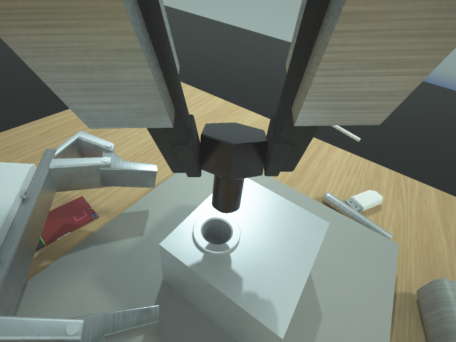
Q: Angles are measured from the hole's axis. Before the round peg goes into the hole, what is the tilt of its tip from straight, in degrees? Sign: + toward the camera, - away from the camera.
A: +15°
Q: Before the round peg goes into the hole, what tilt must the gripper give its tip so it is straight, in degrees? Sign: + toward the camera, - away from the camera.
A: -15°
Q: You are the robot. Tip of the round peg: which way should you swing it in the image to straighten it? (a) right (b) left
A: b
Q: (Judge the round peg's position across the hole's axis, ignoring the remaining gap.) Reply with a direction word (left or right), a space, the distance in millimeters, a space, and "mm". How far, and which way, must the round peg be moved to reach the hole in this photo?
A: left 2 mm
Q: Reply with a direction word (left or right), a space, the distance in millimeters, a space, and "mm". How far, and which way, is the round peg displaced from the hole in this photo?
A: right 2 mm
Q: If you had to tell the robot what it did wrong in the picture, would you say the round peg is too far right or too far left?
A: I'd say it's too far right.
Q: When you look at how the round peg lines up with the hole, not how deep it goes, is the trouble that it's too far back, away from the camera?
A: Yes
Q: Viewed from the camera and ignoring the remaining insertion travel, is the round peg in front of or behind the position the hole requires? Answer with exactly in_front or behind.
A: behind
